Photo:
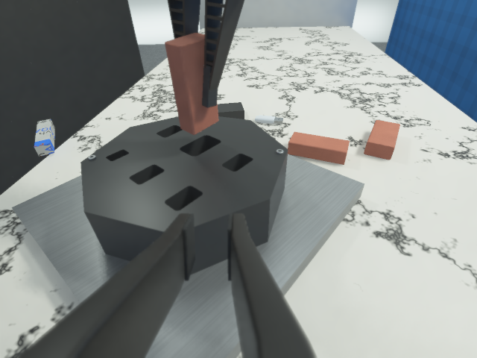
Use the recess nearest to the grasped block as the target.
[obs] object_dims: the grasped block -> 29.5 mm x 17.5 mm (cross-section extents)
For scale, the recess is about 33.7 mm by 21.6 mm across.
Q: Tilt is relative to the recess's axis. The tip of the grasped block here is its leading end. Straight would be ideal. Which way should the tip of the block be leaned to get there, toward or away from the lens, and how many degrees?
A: Toward the lens, 4.9°

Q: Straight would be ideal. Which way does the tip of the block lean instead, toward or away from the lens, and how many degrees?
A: Away from the lens, 4.9°

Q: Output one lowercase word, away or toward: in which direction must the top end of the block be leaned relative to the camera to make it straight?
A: away

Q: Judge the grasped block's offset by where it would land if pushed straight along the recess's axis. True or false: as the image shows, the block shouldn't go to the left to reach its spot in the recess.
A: False

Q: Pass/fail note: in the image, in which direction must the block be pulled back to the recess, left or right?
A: Left

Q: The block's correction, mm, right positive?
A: -2 mm
